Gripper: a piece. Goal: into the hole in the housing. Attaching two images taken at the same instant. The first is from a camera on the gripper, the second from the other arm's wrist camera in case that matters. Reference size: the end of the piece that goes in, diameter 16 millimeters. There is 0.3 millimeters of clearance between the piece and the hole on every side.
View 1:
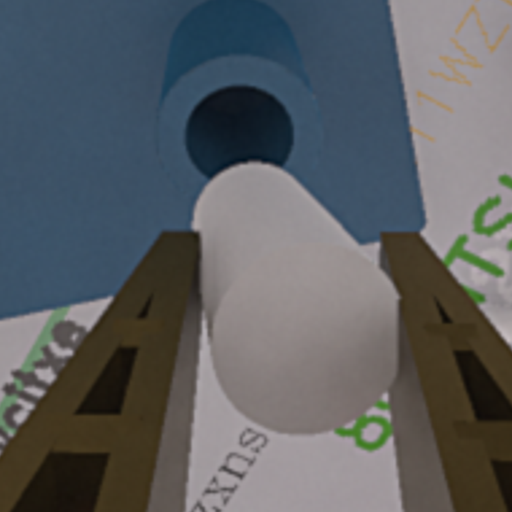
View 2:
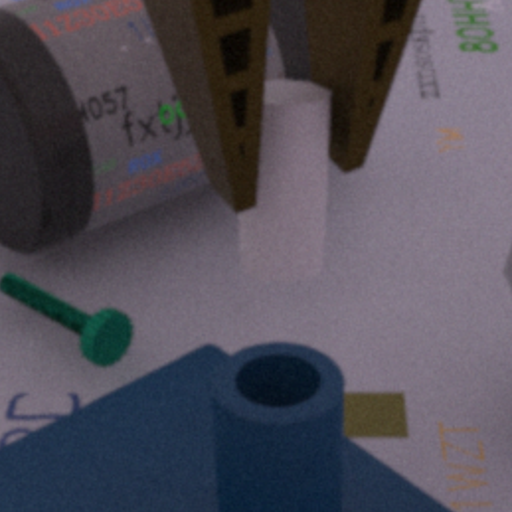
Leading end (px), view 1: (252, 221)
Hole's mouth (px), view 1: (239, 136)
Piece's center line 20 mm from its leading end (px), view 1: (282, 284)
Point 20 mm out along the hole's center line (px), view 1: (244, 195)
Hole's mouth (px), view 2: (278, 380)
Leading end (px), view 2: (281, 267)
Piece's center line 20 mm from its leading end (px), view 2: (281, 161)
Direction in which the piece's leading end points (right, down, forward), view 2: [0.00, 0.92, 0.39]
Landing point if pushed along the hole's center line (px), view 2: (283, 380)
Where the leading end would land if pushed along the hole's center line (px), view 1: (244, 140)
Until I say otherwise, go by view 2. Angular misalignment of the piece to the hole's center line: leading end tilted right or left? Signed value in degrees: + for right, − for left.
-1
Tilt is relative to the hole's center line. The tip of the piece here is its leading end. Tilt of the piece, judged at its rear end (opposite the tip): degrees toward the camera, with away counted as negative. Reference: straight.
-12°
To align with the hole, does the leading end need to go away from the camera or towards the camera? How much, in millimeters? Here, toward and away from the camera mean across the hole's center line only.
0.1 mm away
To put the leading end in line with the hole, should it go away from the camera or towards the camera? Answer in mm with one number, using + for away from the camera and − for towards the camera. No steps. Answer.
+0.1
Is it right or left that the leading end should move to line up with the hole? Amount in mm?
1.0 mm left
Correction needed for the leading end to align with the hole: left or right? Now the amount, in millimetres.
1.0 mm left
